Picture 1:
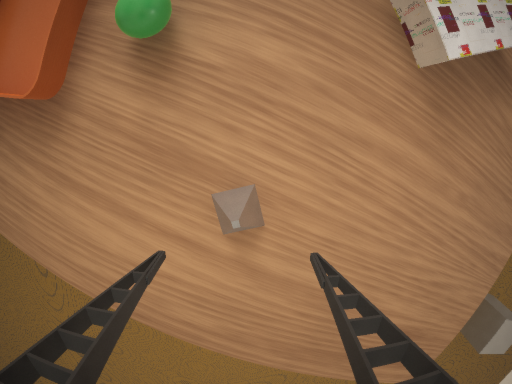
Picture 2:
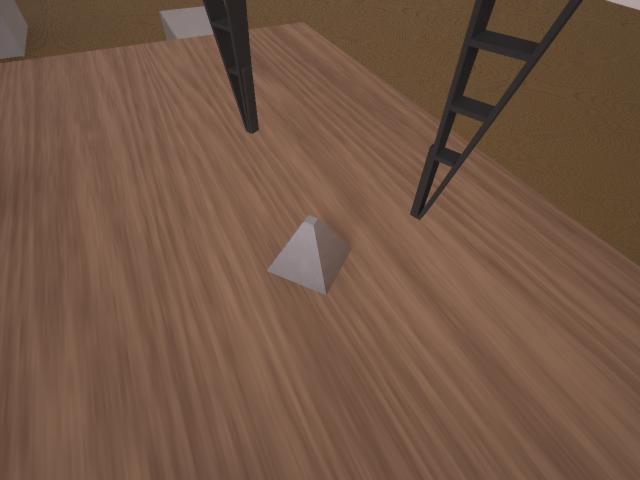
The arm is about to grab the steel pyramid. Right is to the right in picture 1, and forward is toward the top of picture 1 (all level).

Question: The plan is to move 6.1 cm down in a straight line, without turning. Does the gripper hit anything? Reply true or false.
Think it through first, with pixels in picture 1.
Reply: Path of the gripper's tip: [236, 256] to [241, 221]
Height above the table: 5.4 cm to -0.7 cm
After 5.5 cm, a finger hits the table at [297, 226].
Answer: true
